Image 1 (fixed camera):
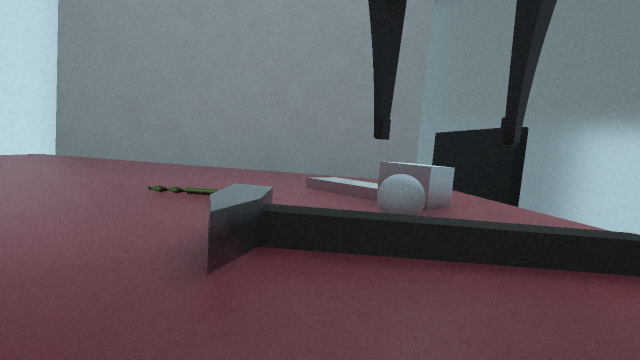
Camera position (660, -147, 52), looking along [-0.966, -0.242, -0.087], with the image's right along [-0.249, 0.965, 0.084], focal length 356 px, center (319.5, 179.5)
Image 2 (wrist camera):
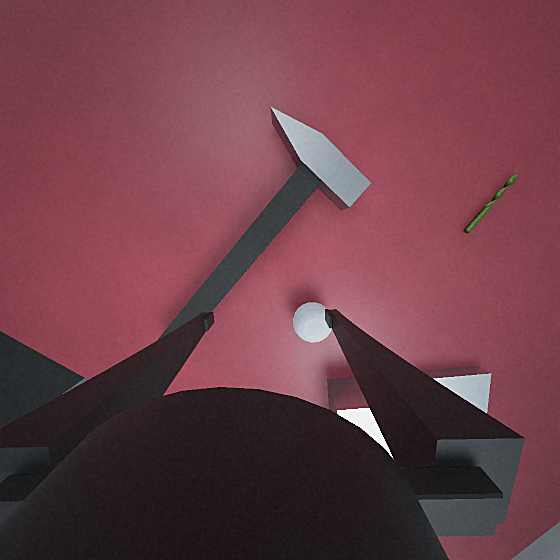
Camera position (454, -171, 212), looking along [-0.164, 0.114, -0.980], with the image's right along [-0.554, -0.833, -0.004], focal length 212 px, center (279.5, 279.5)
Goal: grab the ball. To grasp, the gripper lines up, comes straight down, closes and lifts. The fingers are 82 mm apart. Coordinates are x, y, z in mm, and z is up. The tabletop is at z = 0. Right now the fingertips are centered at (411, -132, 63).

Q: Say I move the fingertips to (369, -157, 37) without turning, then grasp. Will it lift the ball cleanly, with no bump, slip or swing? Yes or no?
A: No

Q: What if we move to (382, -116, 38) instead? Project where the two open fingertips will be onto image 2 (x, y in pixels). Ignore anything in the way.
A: (228, 341) and (320, 339)

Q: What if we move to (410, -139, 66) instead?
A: (221, 315) and (334, 312)

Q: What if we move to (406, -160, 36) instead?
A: (252, 293) and (348, 290)

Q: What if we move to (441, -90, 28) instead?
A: (169, 301) and (259, 299)
